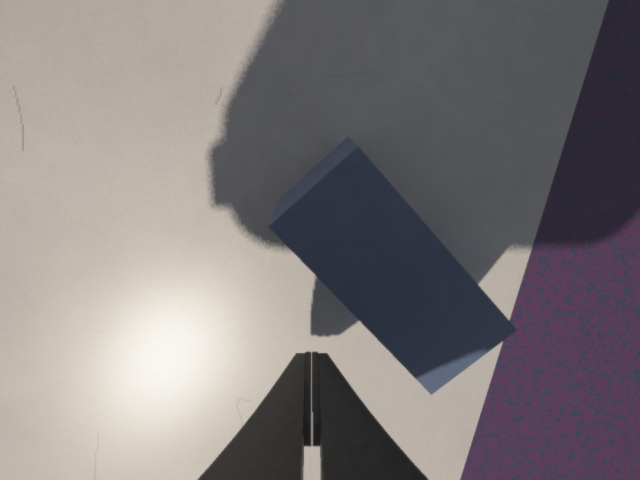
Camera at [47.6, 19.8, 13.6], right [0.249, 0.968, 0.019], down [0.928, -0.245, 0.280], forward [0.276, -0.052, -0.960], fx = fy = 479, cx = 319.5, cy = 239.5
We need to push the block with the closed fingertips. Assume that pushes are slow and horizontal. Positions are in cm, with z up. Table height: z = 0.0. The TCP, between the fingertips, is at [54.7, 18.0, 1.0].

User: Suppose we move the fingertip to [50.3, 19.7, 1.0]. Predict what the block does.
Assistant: It slides, and turns clockwise by about 35° (seen from above).

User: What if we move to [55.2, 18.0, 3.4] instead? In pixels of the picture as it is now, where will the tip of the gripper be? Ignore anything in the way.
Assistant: [316, 426]

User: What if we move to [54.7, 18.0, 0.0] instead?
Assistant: [311, 344]

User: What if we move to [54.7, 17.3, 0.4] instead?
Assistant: [291, 355]

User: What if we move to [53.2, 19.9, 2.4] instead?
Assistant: [369, 320]
